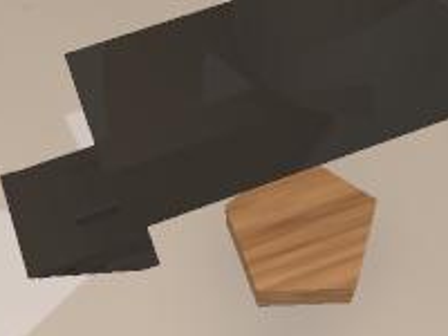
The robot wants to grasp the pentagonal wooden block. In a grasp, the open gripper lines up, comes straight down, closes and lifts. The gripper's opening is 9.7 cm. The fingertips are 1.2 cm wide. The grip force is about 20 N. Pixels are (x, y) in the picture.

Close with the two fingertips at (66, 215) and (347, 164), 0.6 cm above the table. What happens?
A finger catches its edge, and pushes it aside.
